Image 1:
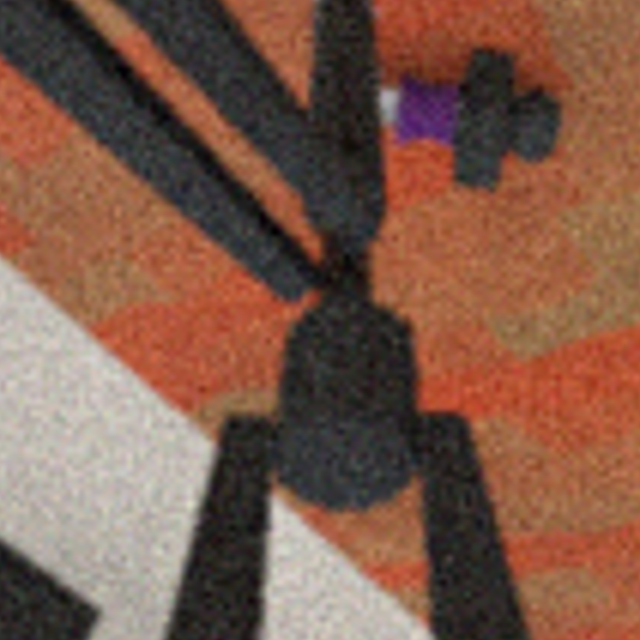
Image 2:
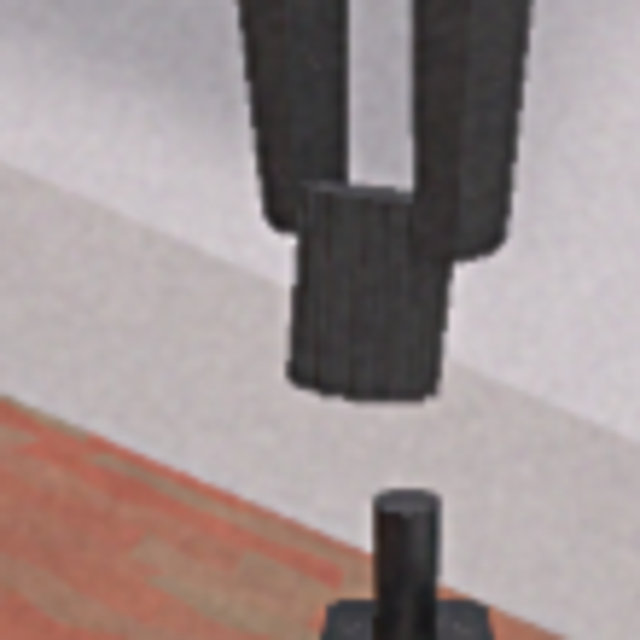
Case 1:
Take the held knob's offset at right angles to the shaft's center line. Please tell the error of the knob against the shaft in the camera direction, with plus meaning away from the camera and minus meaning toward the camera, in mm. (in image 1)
-7 mm

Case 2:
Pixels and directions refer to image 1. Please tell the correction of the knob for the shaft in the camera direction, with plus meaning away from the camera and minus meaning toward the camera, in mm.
+7 mm

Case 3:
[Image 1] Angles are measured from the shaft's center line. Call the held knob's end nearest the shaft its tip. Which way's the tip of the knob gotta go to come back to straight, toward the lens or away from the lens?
Away

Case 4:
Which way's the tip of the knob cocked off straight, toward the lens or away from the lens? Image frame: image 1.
Toward
